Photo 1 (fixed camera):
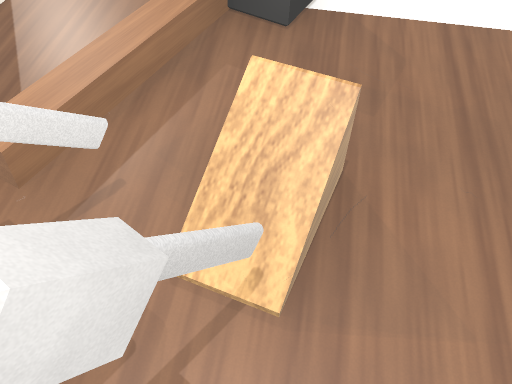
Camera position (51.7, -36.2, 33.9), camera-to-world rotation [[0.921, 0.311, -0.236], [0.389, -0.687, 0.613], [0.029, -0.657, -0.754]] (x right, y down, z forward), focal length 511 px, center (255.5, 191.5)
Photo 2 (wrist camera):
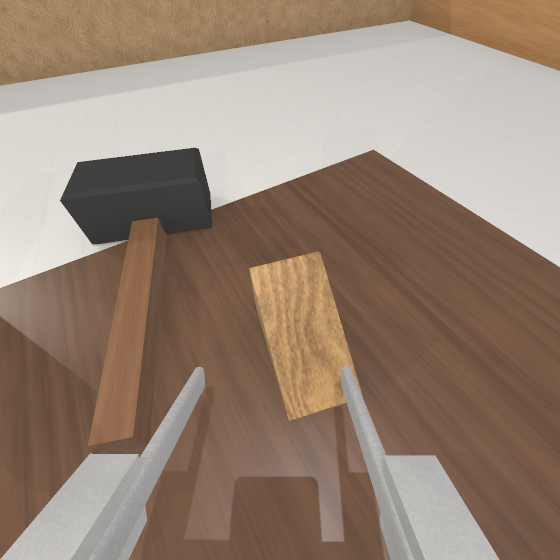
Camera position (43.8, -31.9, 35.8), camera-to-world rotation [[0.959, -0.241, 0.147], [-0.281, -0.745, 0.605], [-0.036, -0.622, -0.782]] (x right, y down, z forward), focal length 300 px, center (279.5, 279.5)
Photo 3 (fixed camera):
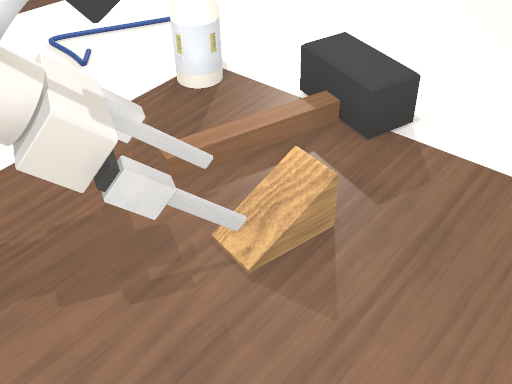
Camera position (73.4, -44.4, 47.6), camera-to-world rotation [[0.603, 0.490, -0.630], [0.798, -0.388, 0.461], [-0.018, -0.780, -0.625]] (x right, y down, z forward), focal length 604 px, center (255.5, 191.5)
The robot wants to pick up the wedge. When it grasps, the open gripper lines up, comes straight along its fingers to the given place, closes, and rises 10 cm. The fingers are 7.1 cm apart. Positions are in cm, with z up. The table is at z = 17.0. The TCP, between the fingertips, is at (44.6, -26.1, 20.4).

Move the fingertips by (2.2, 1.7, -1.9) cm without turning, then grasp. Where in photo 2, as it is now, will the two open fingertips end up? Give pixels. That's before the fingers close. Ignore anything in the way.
(244, 351) and (360, 351)

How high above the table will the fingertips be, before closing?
1.5 cm

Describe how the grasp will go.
It's held firmly, and lifts cleanly.

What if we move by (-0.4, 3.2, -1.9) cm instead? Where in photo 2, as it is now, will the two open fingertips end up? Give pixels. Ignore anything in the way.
(199, 342) and (310, 341)

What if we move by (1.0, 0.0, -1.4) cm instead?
(228, 380) and (354, 380)

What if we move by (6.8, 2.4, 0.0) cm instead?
(310, 307) and (429, 305)
